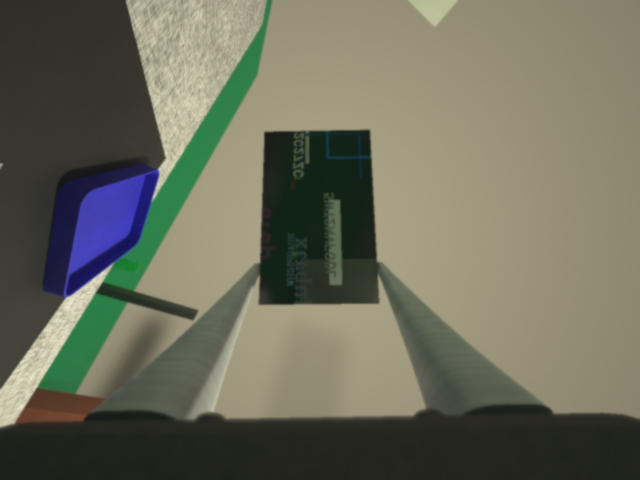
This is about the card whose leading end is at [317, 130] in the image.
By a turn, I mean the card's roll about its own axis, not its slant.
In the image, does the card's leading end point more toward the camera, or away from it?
away

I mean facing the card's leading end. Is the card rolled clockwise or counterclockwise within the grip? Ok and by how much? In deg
clockwise, 1 deg

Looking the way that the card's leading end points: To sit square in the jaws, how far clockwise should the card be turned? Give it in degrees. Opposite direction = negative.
1

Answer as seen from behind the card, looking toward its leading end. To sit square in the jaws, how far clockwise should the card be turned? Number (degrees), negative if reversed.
1
